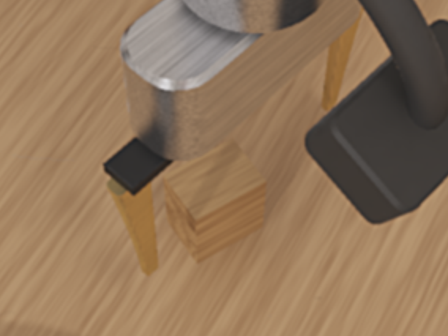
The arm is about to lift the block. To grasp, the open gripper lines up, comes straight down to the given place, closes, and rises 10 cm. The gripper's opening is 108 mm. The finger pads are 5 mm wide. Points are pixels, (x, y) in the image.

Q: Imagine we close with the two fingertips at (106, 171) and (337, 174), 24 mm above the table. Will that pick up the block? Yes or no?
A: No
